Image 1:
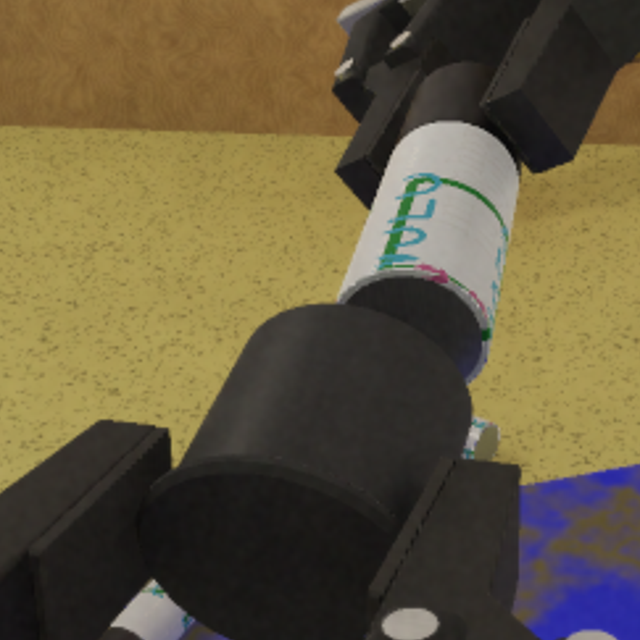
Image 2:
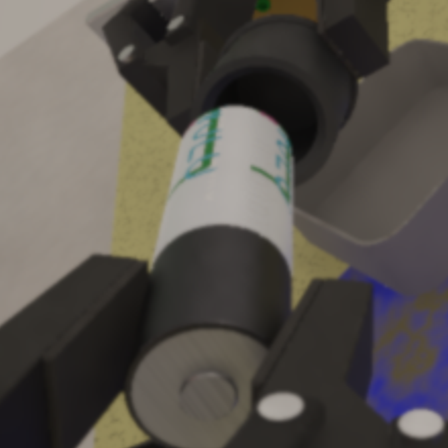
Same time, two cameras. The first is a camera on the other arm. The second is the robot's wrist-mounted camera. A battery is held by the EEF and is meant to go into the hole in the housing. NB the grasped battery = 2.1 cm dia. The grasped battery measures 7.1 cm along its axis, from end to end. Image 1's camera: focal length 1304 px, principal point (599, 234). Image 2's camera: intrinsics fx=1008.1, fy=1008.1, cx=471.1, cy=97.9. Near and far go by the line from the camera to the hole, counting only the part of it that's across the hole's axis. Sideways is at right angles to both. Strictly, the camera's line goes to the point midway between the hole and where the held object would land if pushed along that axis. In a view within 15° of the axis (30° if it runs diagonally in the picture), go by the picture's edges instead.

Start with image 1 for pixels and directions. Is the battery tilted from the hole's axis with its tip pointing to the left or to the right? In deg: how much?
4° right

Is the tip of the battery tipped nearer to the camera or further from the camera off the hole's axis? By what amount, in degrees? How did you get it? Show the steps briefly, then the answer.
Tip at (409, 338)
50 mm back along its center line: (456, 167)
If it were straight, that would be at (492, 134)
The difference has a component of 41.5 px further from the camera
At about 5.01 px/mm, that's 41.5 / 5.01 = 8.3 mm
Its tail end leans asin(8.3 / 50) = 10° that way, so its tip points nearer to the camera
=> 10° nearer
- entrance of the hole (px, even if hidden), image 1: (356, 395)
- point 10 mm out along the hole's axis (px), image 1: (379, 341)
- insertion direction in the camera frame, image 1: [-0.15, 0.59, -0.79]
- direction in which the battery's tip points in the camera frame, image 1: [-0.03, 0.49, -0.87]
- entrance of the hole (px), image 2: (263, 125)
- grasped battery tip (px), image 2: (235, 156)
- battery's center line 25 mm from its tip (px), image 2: (228, 220)
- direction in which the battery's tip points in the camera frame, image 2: [-0.16, -0.38, 0.91]
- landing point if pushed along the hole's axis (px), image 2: (248, 134)
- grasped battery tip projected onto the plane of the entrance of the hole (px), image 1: (385, 399)

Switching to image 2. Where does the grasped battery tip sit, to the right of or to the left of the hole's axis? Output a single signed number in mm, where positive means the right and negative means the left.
-1.6

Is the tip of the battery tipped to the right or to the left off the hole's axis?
left

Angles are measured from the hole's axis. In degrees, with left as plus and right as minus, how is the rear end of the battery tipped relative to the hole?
-10°
